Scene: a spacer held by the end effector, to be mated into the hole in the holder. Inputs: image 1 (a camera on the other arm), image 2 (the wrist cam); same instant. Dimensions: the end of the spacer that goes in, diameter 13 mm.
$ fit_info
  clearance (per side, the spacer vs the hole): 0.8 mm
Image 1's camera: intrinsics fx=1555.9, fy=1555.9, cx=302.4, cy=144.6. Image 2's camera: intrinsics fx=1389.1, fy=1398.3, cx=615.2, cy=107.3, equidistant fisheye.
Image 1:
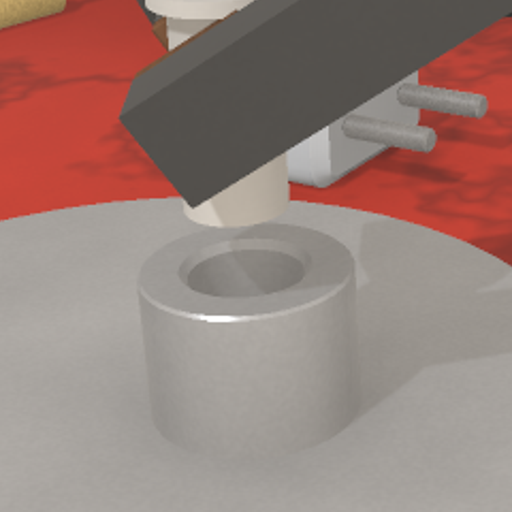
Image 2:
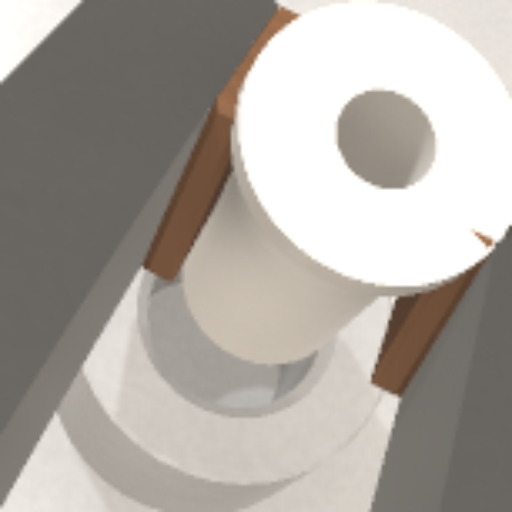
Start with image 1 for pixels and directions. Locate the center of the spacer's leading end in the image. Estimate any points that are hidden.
(236, 205)
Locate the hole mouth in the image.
(245, 266)
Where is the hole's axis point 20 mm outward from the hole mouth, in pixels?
(233, 115)
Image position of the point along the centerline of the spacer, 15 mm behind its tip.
(227, 89)
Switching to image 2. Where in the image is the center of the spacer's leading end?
(266, 280)
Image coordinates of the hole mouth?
(238, 315)
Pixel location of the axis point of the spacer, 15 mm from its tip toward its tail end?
(321, 214)
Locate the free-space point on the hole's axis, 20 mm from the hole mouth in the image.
(305, 236)
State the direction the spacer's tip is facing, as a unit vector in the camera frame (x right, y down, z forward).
[-0.46, 0.39, 0.80]
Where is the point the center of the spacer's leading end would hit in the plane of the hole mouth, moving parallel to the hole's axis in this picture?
(241, 310)
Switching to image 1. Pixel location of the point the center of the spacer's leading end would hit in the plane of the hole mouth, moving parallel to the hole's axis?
(241, 267)
